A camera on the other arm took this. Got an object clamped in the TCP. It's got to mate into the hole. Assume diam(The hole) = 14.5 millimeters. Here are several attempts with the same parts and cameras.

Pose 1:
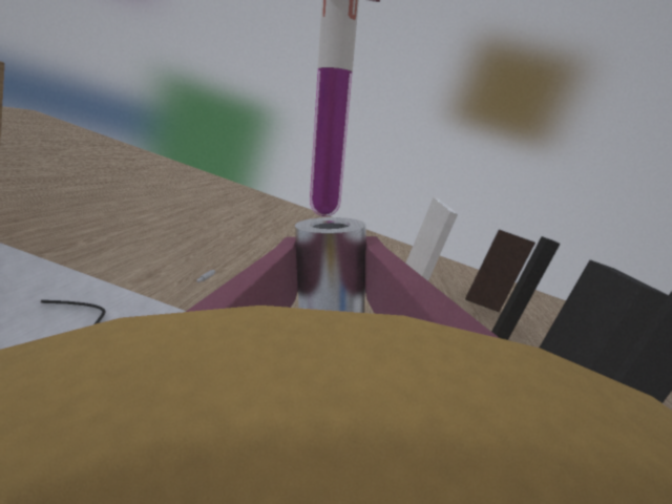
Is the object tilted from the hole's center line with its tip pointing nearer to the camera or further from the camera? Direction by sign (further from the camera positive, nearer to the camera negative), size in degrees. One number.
1
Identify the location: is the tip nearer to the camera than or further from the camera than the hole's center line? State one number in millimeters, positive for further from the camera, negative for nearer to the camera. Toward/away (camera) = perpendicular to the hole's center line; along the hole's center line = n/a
-2.1
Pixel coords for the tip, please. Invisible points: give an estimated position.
(324, 216)

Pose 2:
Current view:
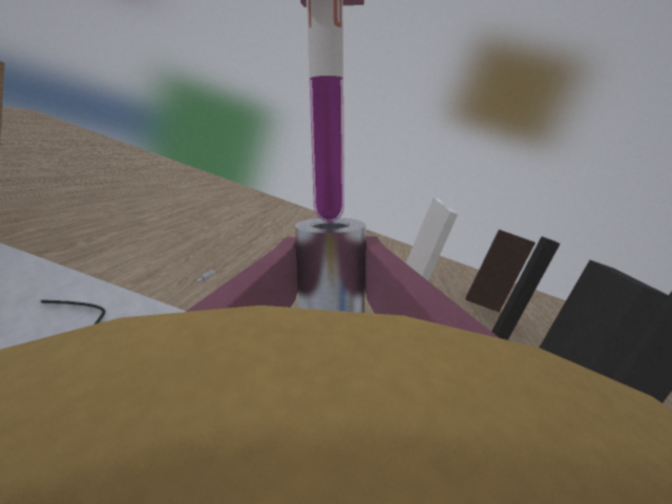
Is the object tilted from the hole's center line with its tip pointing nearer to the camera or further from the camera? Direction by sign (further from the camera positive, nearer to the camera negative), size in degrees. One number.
0
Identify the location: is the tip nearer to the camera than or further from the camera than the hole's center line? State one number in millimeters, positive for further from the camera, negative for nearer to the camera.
-0.9
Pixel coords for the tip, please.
(329, 221)

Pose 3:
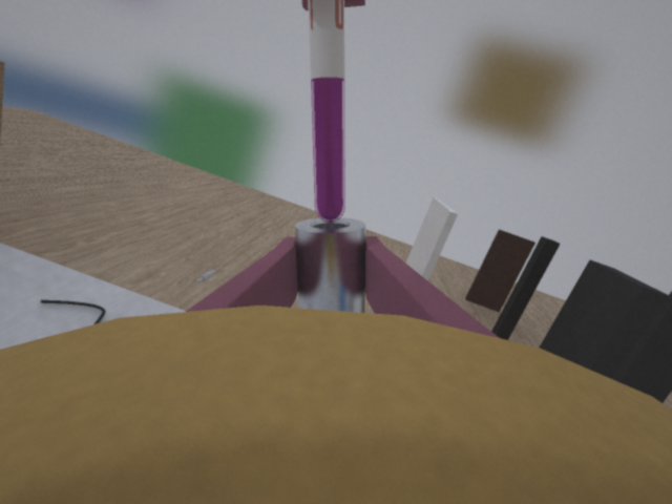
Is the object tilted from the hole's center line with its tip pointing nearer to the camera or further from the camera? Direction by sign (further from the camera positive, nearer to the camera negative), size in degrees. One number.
0
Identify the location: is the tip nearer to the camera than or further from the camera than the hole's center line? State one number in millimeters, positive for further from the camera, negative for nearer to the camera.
0.0
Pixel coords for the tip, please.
(330, 221)

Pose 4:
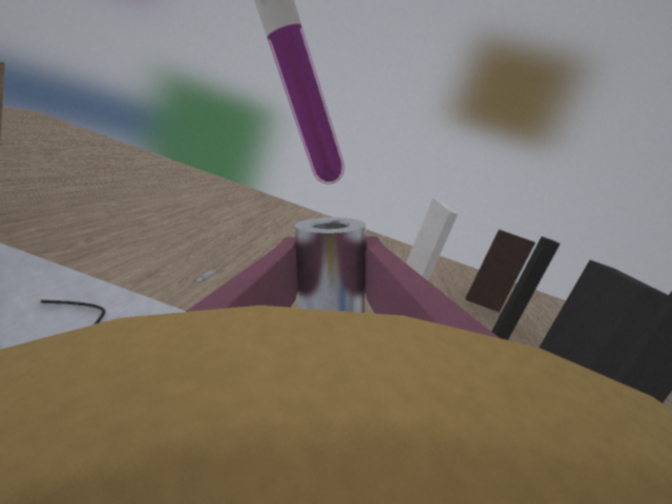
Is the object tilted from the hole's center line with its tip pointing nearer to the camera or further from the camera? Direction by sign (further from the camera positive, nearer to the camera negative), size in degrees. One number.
2
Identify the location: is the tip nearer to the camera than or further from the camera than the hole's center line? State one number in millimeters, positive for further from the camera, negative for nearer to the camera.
-5.5
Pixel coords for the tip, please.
(333, 183)

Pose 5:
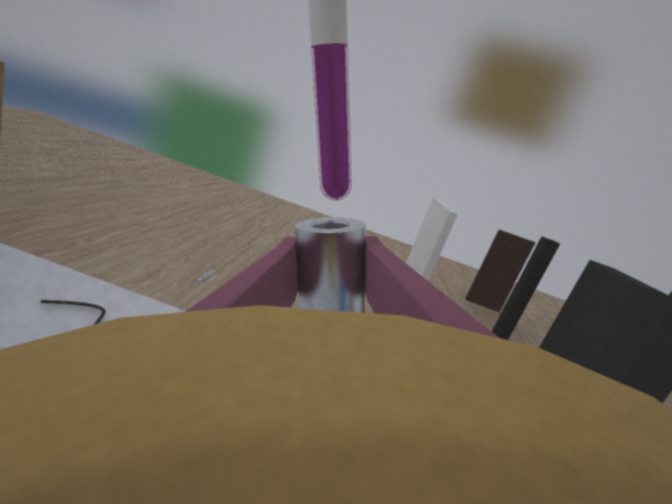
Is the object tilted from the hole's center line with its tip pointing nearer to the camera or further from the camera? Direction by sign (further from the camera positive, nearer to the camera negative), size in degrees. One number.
6
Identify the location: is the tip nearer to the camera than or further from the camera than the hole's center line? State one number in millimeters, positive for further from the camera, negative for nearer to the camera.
-3.1
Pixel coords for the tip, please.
(336, 199)
